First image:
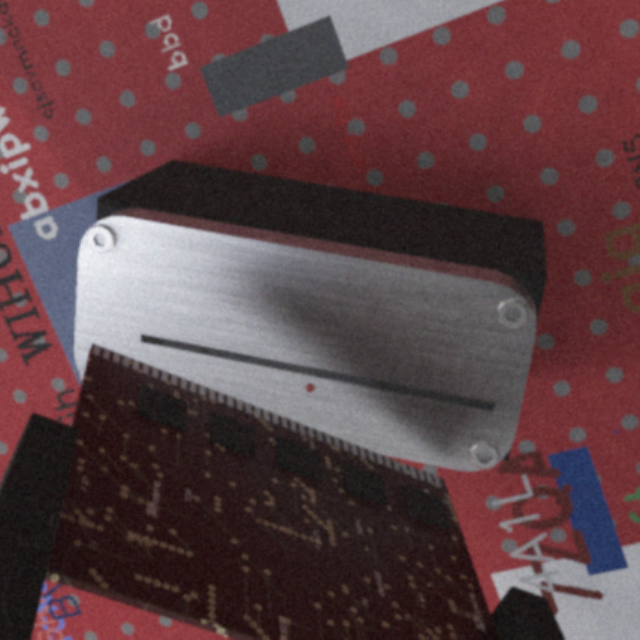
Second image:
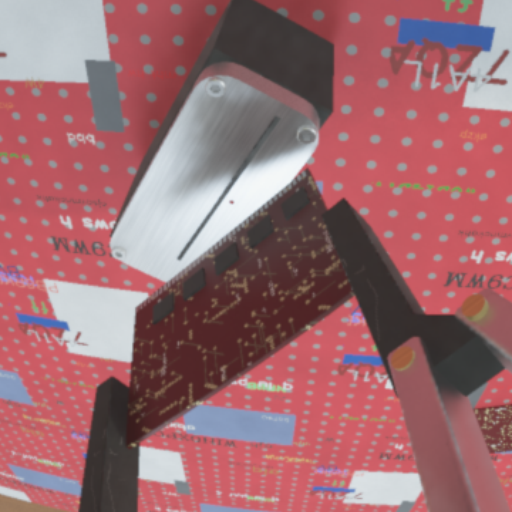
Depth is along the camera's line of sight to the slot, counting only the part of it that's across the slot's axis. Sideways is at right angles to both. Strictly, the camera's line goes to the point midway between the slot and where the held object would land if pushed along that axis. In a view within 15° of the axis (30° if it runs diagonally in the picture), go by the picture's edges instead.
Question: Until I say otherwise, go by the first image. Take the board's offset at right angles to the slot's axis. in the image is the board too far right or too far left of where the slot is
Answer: too far left

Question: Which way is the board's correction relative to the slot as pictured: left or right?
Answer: Right

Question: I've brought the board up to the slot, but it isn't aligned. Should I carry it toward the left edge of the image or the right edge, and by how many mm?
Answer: The right edge, 2.2 mm

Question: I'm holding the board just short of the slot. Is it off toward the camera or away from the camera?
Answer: It's off away from the camera.

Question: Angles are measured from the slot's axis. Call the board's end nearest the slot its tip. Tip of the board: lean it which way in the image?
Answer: Right

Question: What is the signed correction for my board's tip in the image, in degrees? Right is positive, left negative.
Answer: 18.3°

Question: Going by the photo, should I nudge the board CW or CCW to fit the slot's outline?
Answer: Nudge it 20.4° CCW.
